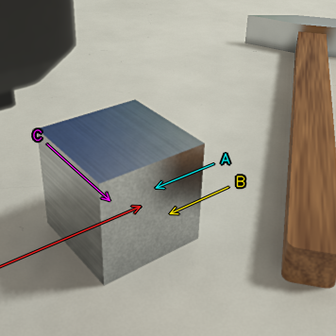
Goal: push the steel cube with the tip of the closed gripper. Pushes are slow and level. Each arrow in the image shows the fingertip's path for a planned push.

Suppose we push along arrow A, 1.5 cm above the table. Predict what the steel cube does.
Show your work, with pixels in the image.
The push goes from (213, 163) to (156, 187).
In the image, it goes mostly left.
The center of mass is at (120, 185). Projected to the push's height, it's at (121, 200).
The push's line passes through the center of mass.
Pushing left, through the center of mass, slides it with almost no turn.
Answer: It slides along with almost no turn.
